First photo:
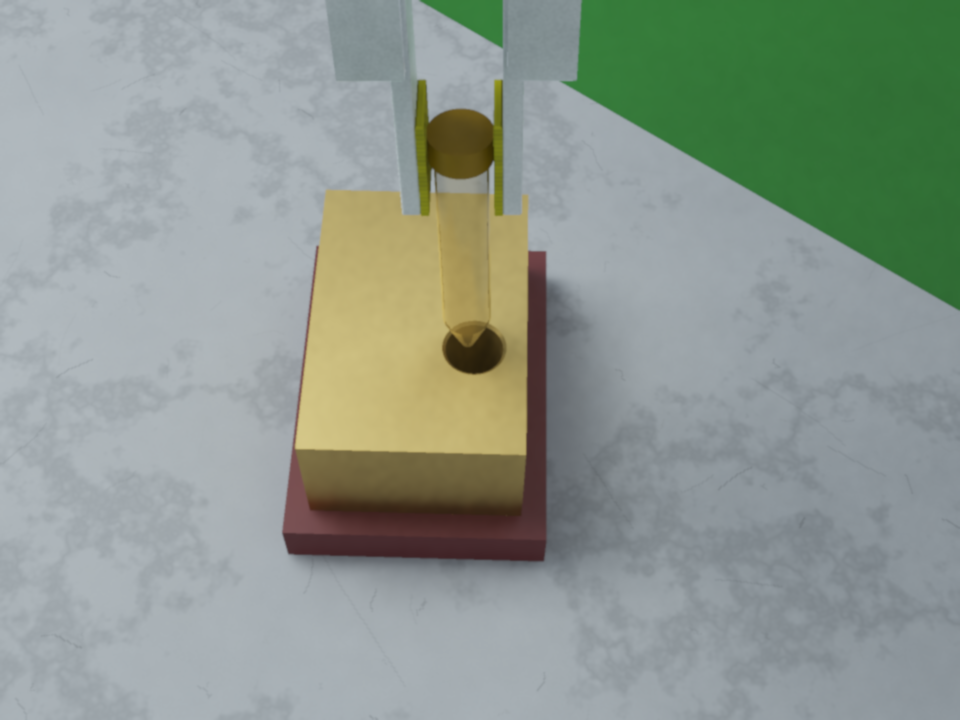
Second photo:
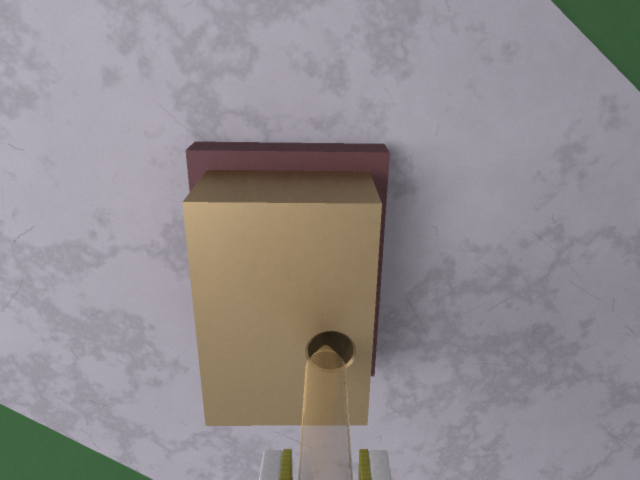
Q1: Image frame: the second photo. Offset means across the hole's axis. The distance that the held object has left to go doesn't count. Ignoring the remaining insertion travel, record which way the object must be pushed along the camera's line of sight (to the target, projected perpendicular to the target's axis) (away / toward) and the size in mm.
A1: Away, 1.6 mm
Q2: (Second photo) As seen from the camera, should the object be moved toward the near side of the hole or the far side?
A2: far
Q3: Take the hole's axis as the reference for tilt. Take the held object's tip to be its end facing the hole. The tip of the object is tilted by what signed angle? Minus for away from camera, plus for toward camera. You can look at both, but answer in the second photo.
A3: -4.3°
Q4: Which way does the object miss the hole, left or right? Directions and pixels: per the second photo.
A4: left
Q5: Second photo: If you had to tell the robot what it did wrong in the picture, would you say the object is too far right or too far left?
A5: I'd say it's too far left.
